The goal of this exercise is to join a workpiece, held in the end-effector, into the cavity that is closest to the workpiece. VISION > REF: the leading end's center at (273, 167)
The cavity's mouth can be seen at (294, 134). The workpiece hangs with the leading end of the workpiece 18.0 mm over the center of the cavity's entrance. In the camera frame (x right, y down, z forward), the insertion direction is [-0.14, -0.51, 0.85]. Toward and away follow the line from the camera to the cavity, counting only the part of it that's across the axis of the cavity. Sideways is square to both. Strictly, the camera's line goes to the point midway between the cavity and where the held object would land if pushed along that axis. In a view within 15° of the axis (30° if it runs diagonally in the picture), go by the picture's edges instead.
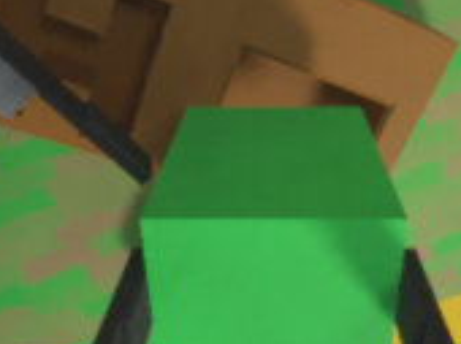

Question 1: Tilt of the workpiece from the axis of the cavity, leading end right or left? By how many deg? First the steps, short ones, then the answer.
Leading end at (273, 167)
50 mm back along its center line: (273, 232)
If it were straight, that would be at (297, 236)
The difference has a component of 20.3 px left
At about 3.47 px/mm, that's 20.3 / 3.47 = 5.9 mm
Its rear end leans asin(5.9 / 50) = 7° that way, so its leading end points right
=> right, 7 degrees
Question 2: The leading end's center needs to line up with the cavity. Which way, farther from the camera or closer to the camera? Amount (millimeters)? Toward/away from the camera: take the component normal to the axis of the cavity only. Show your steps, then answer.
Leading end at (273, 167), cavity at (294, 134)
Gap along the axis ≈ 18.0 mm
Pushed straight in, it lands at (267, 148)
Its miss has a component of 2.2 px farther from the camera
Scale that way ≈ 2.44 px/mm
Offset = 2.2 / 2.44 = 0.9 mm
=> closer, 0.9 mm
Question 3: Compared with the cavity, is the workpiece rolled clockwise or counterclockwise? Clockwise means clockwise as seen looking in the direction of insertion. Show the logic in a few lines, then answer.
Across its leading end, its midline runs from (191, 167) to (355, 167)
Matched to the cavity, that would run from (196, 136) to (347, 196)
So it's rolled about 23° counterclockwise
=> counterclockwise
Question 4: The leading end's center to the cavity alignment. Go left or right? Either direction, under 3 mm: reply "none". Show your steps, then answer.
Leading end at (273, 167), cavity at (294, 134)
Gap along the axis ≈ 18.0 mm
Pushed straight in, it lands at (267, 148)
Its miss has a component of 30.6 px left
Scale that way ≈ 2.62 px/mm
Offset = 30.6 / 2.62 = 11.7 mm
=> right
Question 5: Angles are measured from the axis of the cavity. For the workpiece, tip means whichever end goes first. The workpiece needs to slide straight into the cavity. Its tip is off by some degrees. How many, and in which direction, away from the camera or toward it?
5 degrees, away from the camera.
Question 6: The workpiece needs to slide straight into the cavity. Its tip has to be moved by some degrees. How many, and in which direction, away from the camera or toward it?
5 degrees, toward the camera.
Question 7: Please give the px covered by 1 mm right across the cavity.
2.6
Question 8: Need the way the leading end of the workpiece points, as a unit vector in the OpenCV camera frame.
[0.00, -0.49, 0.87]
